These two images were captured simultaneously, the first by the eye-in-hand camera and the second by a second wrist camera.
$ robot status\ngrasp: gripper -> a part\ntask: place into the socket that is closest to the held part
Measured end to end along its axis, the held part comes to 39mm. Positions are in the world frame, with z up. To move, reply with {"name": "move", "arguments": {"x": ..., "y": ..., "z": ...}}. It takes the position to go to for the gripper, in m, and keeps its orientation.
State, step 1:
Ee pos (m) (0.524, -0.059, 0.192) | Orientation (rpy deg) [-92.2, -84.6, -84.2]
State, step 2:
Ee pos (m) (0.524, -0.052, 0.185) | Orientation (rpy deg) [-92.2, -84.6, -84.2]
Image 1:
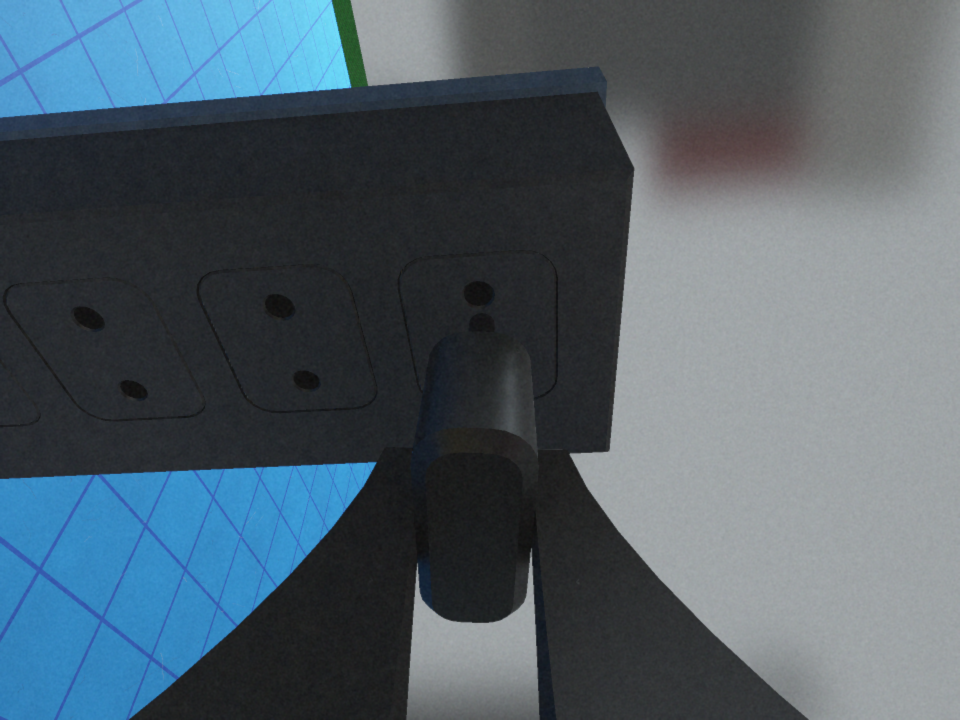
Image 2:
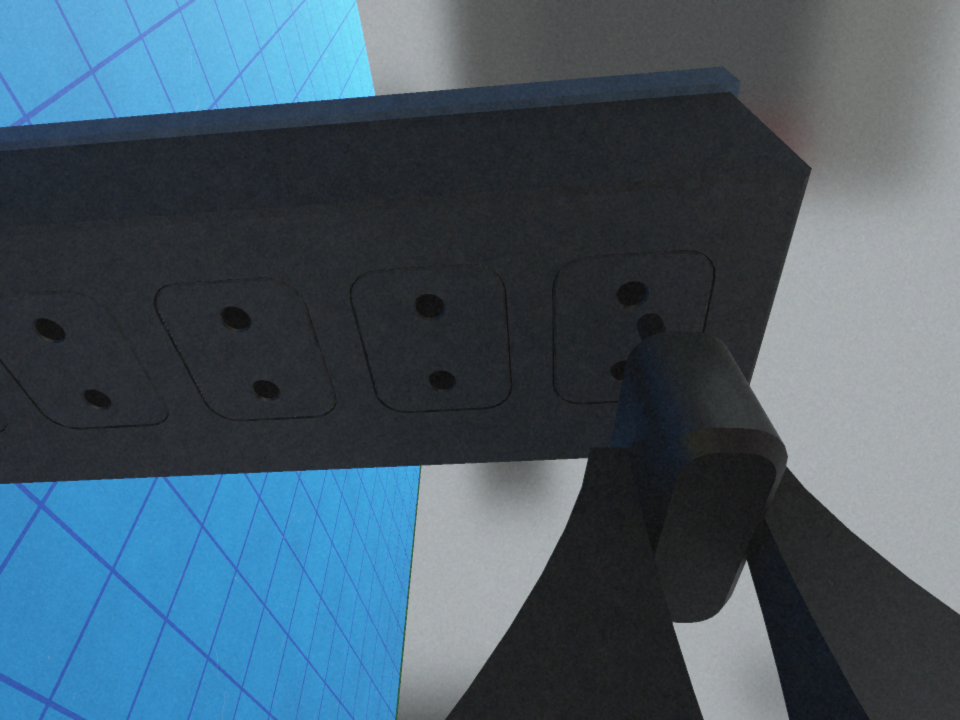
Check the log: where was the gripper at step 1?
(0.524, -0.059, 0.192)
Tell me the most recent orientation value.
[-92.2, -84.6, -84.2]
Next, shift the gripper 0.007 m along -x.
{"name": "move", "arguments": {"x": 0.517, "y": -0.052, "z": 0.185}}
